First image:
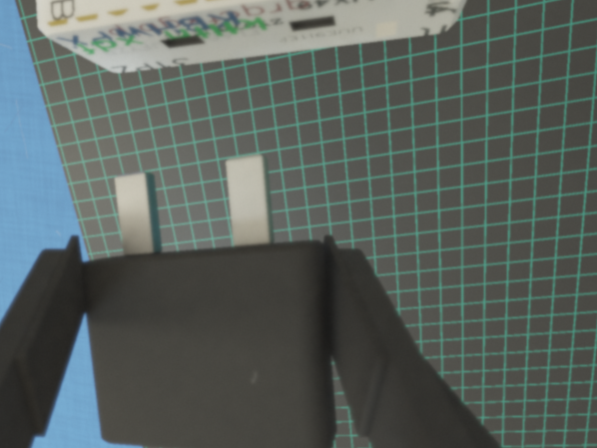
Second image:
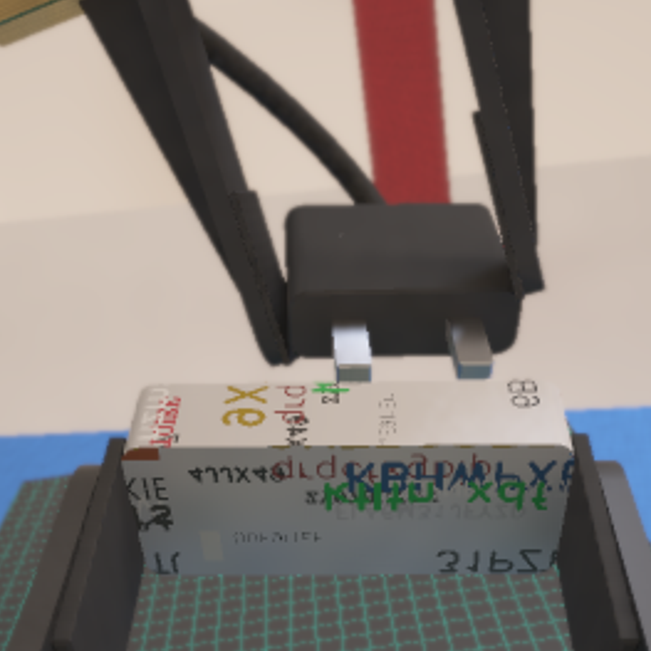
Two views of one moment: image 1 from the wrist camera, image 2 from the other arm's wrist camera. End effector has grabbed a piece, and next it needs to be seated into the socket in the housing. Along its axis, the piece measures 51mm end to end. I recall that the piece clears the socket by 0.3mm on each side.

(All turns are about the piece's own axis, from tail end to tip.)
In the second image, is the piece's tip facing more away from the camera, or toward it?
toward

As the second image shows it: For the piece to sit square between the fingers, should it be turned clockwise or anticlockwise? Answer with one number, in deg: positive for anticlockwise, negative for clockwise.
21

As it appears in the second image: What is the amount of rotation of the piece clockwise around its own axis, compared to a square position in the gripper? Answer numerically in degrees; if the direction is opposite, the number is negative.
21
